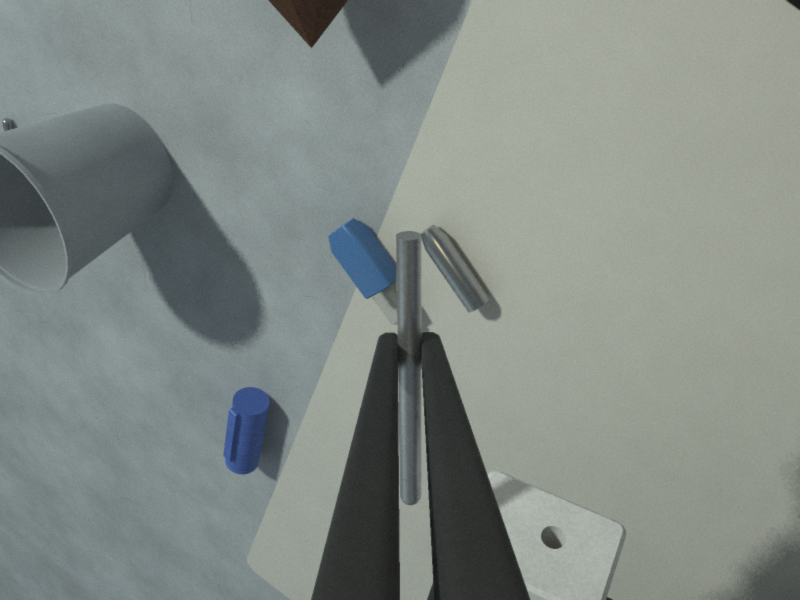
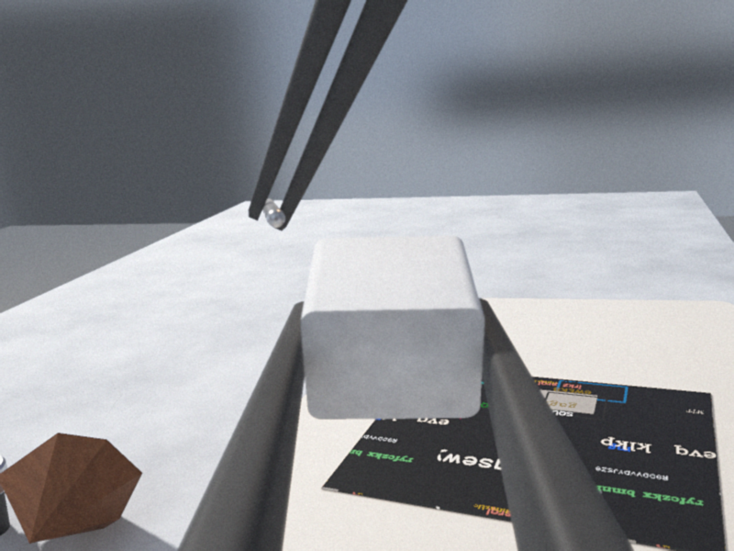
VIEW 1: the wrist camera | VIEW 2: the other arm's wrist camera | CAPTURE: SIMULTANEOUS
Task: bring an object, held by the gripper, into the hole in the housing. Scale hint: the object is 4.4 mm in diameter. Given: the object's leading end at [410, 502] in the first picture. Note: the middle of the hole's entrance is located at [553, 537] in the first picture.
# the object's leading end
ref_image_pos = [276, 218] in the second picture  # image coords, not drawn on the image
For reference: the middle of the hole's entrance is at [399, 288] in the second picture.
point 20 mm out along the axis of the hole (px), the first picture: [569, 489]
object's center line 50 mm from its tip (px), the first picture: [408, 281]
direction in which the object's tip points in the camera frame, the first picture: [0.01, 0.90, 0.44]
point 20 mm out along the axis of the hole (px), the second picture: [397, 251]
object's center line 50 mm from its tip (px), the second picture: [269, 207]
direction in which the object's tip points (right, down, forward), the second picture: [0.17, 0.15, -0.97]
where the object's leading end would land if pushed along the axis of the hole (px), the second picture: [269, 239]
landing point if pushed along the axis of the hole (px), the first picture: [408, 530]

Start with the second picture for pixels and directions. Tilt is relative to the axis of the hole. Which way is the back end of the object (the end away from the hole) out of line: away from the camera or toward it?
Away from the camera

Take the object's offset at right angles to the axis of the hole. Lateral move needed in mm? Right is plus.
30.1 mm

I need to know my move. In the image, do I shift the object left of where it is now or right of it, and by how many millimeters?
Right of it, 30.1 mm

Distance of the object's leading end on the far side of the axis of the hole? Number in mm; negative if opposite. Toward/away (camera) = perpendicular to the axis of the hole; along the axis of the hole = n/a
-8.4

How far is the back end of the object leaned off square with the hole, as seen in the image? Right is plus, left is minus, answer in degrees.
-8°

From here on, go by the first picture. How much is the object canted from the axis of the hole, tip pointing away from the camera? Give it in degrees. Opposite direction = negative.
-19
